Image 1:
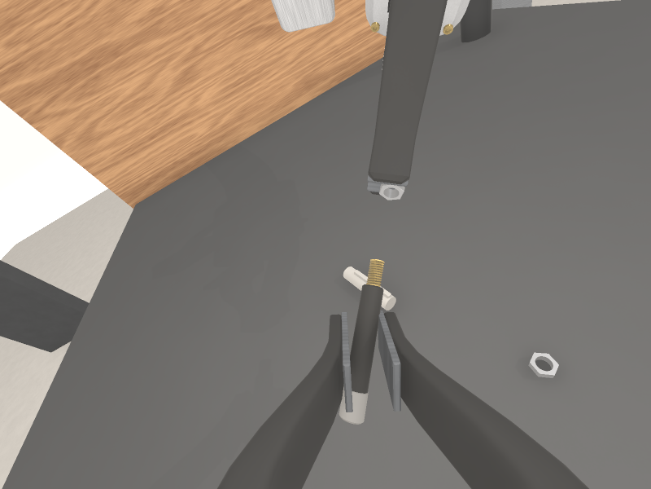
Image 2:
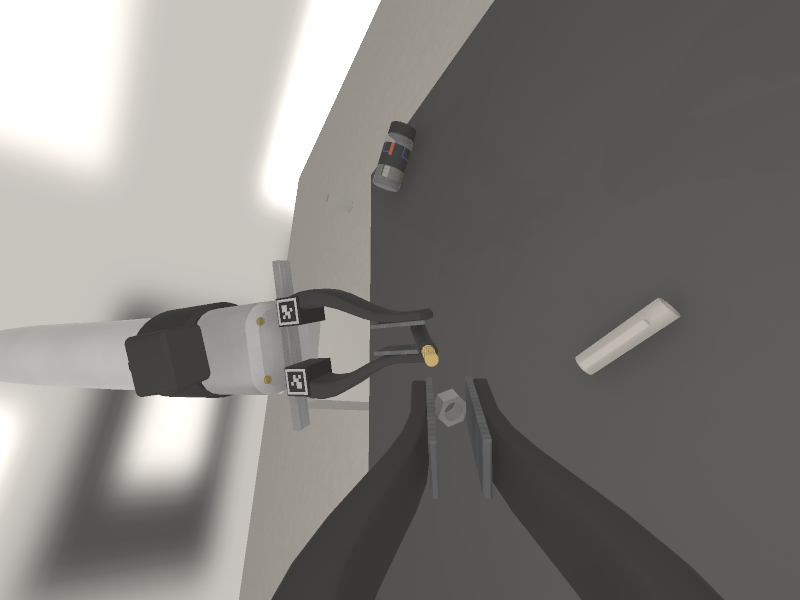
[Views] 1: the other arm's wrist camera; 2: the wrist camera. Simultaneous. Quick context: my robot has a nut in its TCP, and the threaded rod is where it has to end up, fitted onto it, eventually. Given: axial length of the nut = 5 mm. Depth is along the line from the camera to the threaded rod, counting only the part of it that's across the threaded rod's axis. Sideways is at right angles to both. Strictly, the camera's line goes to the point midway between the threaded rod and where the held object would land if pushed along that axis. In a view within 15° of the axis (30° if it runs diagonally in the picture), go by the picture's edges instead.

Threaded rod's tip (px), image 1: (377, 260)
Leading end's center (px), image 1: (391, 193)
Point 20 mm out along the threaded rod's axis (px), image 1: (384, 215)
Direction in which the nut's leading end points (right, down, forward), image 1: [-0.25, 0.84, -0.47]
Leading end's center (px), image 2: (446, 403)
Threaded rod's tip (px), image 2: (432, 360)
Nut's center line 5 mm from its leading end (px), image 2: (453, 411)
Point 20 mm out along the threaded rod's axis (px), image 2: (442, 384)
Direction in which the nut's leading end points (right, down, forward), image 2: [-0.33, -0.22, 0.92]
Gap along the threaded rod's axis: 30.5 mm
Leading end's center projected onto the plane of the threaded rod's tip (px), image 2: (430, 363)
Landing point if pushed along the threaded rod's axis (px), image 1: (380, 260)
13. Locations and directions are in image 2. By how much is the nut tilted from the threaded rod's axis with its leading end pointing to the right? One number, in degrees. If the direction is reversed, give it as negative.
-13
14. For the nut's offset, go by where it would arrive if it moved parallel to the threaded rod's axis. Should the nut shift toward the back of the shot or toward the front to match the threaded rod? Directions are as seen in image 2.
Toward the front
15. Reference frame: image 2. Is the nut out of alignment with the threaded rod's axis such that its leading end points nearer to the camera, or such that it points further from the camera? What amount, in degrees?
Nearer, 5 degrees
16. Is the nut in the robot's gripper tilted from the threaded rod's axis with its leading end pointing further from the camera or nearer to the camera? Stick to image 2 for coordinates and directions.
Nearer
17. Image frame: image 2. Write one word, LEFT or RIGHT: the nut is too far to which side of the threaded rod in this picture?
LEFT
